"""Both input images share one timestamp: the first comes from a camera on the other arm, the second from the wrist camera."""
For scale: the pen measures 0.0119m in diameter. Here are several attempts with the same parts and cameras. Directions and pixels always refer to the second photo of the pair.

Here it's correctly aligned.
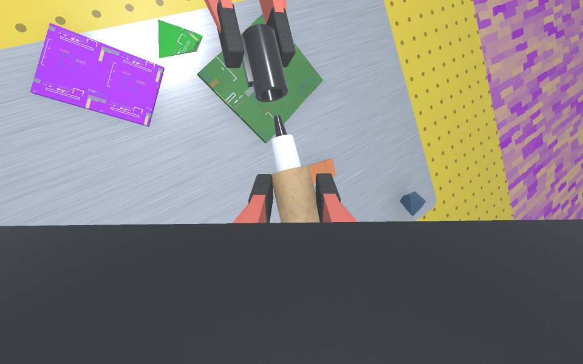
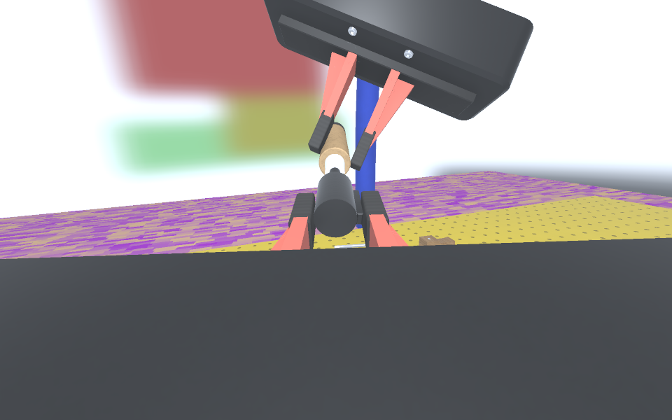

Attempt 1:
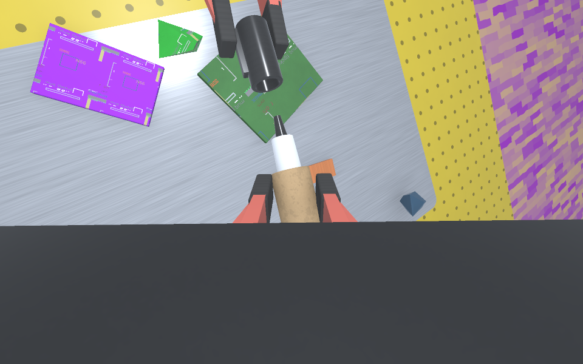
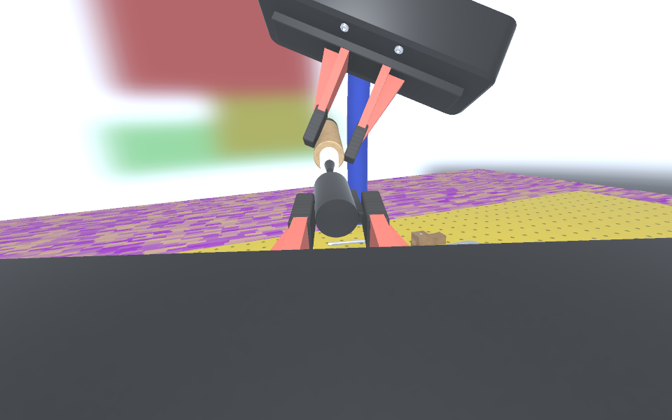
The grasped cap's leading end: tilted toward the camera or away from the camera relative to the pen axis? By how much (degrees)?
toward, 0.3 degrees
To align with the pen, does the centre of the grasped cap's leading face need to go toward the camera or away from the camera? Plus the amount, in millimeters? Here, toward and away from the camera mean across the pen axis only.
toward, 2.4 mm
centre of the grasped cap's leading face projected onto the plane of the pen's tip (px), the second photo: (330, 175)

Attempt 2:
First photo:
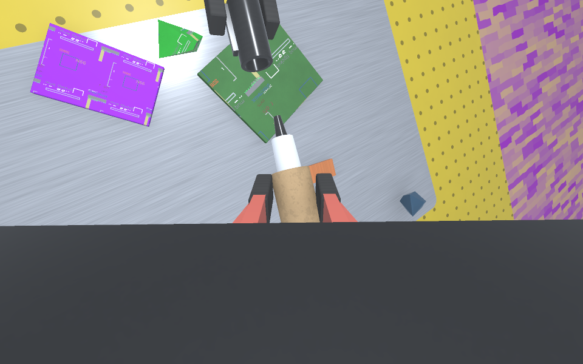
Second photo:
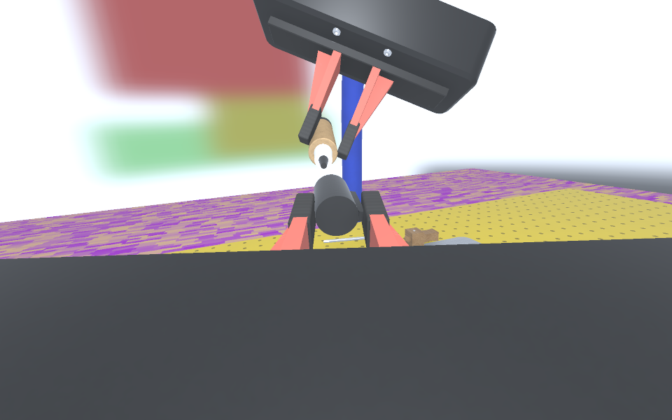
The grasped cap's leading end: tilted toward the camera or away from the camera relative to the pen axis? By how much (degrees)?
away, 4.5 degrees
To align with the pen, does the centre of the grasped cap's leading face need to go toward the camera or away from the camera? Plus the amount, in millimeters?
toward, 3.4 mm
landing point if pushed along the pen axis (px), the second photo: (328, 171)

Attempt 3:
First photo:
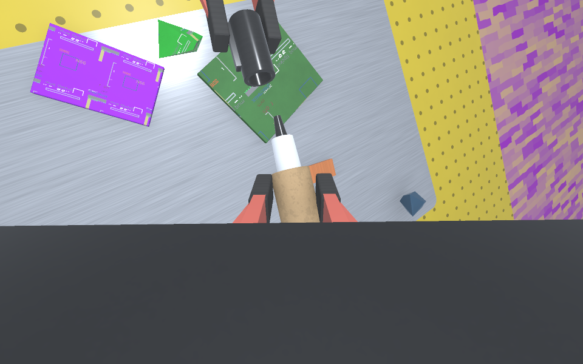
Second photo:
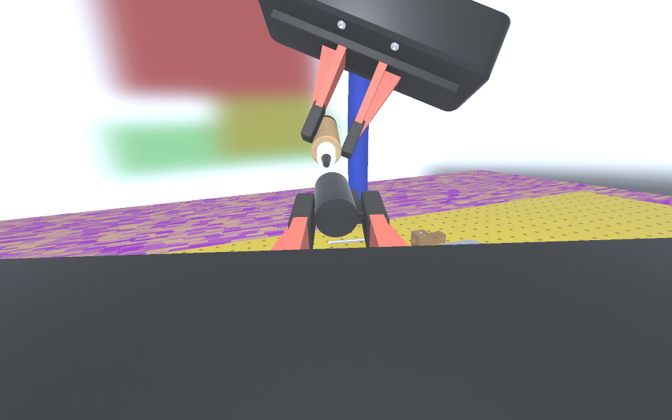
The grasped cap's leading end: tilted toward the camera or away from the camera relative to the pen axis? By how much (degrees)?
away, 0.2 degrees
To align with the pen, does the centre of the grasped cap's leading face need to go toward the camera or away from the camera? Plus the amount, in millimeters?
toward, 4.8 mm
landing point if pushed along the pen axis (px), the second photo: (331, 172)

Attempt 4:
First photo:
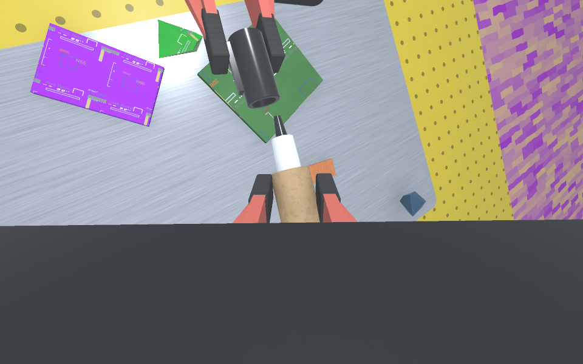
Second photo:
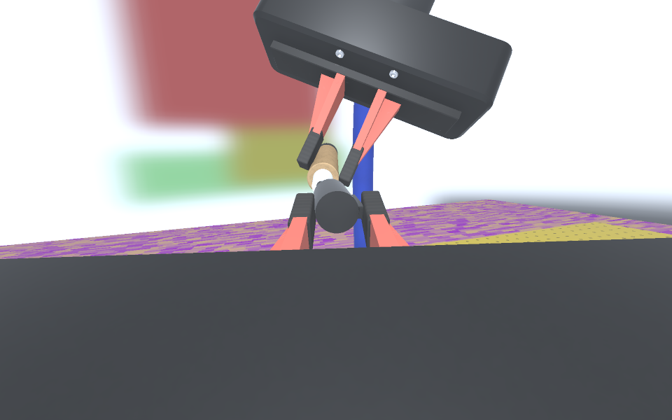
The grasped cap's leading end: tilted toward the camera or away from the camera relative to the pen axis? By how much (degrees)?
away, 6.5 degrees
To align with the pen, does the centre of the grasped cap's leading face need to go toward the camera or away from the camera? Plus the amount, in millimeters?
away, 1.1 mm
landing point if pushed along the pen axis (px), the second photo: (330, 191)

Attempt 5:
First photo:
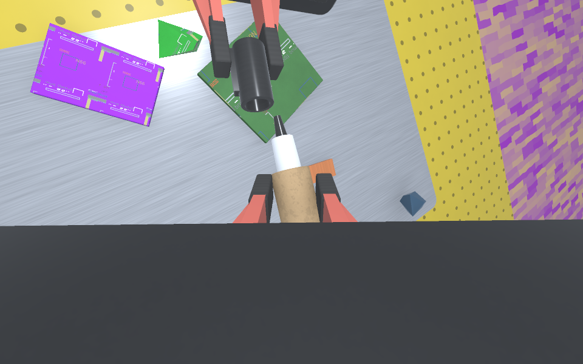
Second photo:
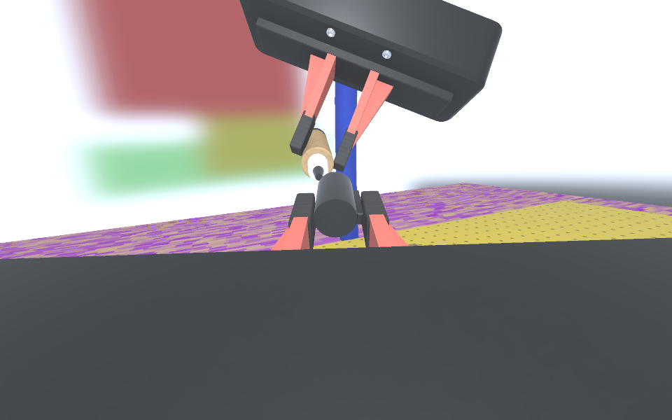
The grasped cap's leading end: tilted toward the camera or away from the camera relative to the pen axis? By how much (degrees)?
toward, 2.8 degrees
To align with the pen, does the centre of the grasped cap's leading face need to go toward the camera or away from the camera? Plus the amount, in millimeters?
toward, 4.2 mm
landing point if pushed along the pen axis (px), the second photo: (333, 182)
